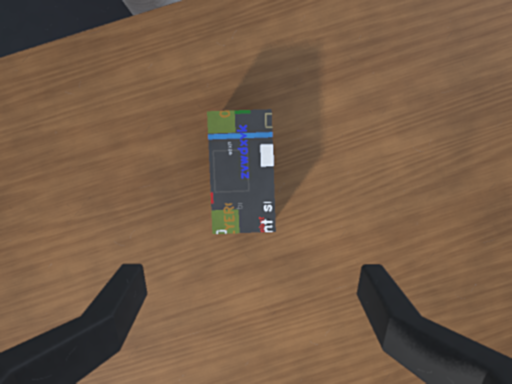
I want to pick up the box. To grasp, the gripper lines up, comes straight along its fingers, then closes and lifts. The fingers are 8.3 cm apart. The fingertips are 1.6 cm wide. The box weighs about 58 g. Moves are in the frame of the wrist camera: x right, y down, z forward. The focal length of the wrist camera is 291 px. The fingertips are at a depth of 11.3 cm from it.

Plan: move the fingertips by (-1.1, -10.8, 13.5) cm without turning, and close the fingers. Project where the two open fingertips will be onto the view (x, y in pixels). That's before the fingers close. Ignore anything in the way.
(192, 104) and (290, 105)

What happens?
It's held firmly, and lifts cleanly.
